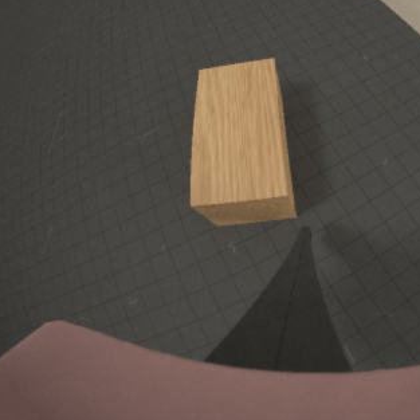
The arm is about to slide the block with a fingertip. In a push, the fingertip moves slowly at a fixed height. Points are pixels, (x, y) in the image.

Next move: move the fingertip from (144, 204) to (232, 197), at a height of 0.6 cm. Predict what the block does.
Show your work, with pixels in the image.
In the image, it goes mostly right.
The center of mass is at (243, 141). Projected to the push's height, it's at (249, 152).
The push's line passes below the center of mass.
Pushing right, below the center of mass, turns it counterclockwise.
Answer: It slides, and turns counterclockwise by about 15° (seen from above).
